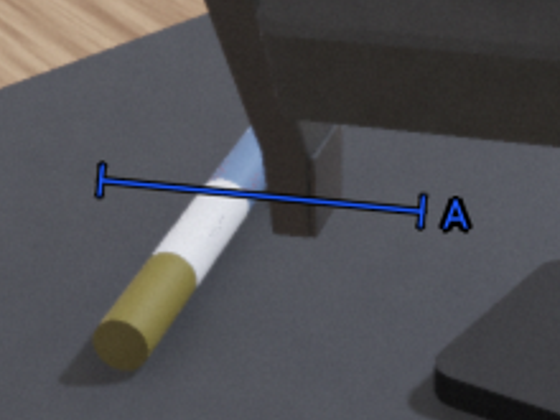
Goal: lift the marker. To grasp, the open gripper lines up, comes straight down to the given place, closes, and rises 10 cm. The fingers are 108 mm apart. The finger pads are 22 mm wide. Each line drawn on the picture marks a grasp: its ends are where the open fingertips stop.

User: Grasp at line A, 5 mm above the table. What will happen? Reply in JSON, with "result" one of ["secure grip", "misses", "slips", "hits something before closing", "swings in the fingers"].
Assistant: {"result": "secure grip"}
